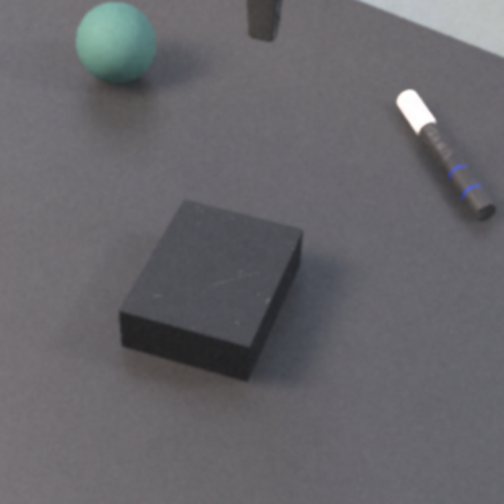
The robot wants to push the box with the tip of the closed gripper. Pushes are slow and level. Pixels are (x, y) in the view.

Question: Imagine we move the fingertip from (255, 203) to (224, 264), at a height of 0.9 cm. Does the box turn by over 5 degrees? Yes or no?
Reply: No
